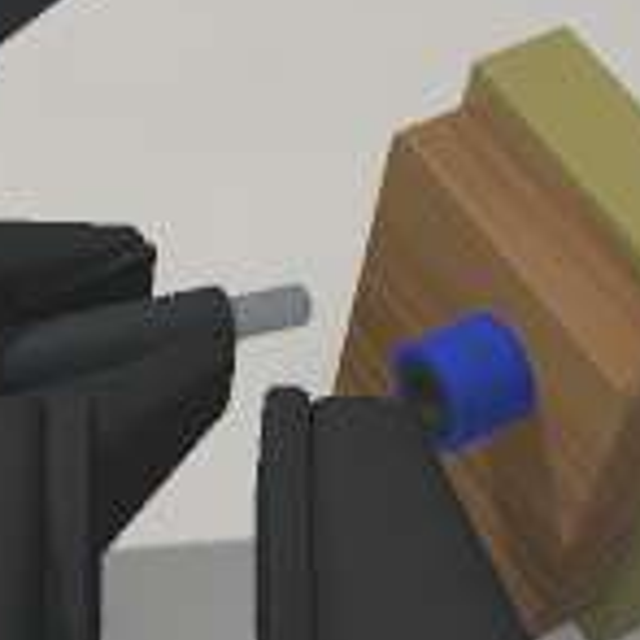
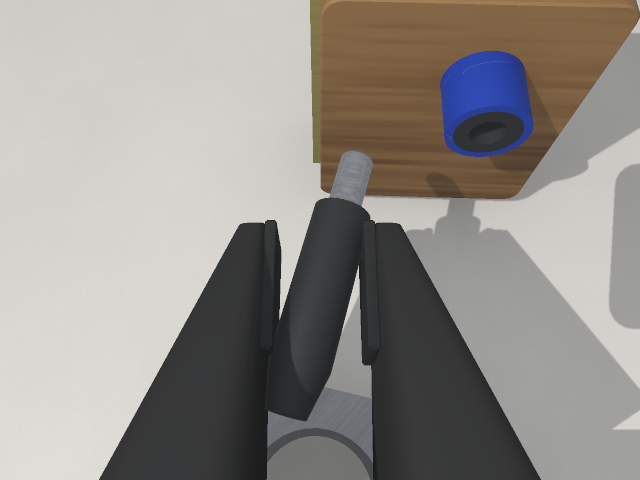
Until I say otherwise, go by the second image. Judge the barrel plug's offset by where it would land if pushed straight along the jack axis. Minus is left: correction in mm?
21.6 mm

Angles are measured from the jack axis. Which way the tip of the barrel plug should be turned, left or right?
It should be turned to the left.

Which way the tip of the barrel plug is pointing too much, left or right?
It points too much to the right.
